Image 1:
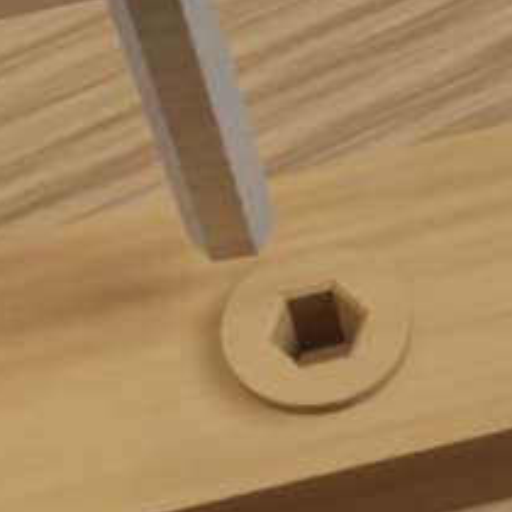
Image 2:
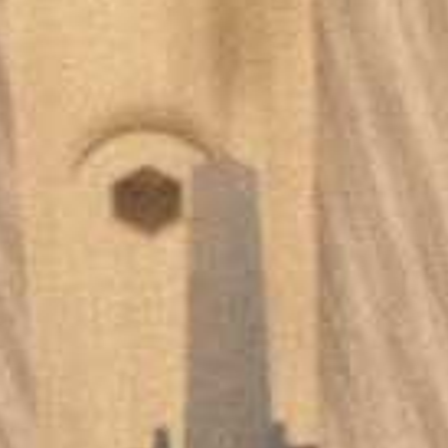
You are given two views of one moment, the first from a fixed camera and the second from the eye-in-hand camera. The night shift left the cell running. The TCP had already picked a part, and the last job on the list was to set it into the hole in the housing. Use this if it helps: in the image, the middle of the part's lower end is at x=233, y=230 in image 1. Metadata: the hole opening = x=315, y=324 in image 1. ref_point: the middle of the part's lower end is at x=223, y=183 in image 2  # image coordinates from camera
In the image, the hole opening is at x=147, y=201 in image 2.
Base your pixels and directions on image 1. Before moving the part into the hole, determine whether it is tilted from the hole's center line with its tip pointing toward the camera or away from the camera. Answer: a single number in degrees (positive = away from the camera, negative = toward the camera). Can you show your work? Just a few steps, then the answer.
If it were straight, the part would be seen about 37° from end-on
It's seen about 37° from end-on
Its tail end leans 37 - 37 = 0°
So: 0
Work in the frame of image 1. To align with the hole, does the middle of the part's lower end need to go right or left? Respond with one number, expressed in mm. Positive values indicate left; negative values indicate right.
-4.9
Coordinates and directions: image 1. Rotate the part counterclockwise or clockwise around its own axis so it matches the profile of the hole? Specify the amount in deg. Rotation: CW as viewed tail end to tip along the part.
Counterclockwise, 5°
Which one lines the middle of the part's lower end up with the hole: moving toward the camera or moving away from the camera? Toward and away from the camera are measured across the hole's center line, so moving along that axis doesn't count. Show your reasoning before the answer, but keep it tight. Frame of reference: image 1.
Image 1: tip at x=233, y=230, hole at x=315, y=324
Image 2: tip at x=223, y=183, hole at x=147, y=201
Let g be the gap along the axis, d the offset away from image 1's camera, and s the offset to the right in image 1
s ≈ -4.9 mm
In image 1 it looks 10.7 mm out along the axis: 0.56 g + 0.83 d + 0.02 s = 10.7
In image 2 it looks 8.4 mm across the axis (right is positive): 0.99 d + 0.16 s = 8.4
Solving: g = 5.5 mm, d = 9.3 mm
So: Toward
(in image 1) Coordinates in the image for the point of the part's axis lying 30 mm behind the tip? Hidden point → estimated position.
x=169, y=27
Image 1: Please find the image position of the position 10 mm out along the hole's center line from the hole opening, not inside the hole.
x=299, y=265
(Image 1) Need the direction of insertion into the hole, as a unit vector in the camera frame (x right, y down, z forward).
[0.01, 0.51, 0.86]
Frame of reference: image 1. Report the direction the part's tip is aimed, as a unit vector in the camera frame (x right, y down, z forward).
[0.01, 0.51, 0.86]
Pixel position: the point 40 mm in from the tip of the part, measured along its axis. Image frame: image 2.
x=227, y=425
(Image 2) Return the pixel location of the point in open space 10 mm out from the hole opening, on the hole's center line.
x=143, y=249
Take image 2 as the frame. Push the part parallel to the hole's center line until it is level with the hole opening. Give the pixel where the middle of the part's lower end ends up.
x=222, y=158
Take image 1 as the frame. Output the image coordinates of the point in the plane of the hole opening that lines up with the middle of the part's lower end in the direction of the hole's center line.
x=243, y=262
